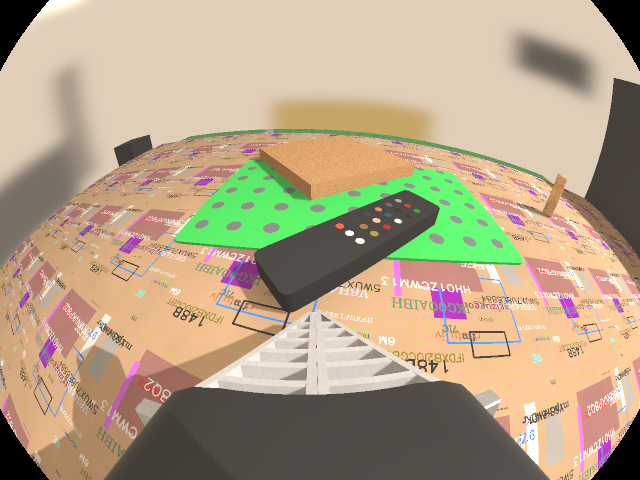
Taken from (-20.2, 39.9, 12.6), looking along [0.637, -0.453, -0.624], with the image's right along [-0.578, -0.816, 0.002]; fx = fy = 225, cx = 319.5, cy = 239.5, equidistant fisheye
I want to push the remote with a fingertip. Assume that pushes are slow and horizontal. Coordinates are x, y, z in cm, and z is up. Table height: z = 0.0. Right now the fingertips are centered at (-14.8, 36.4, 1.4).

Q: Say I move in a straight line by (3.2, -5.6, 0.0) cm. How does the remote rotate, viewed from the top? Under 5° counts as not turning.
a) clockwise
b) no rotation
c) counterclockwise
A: a
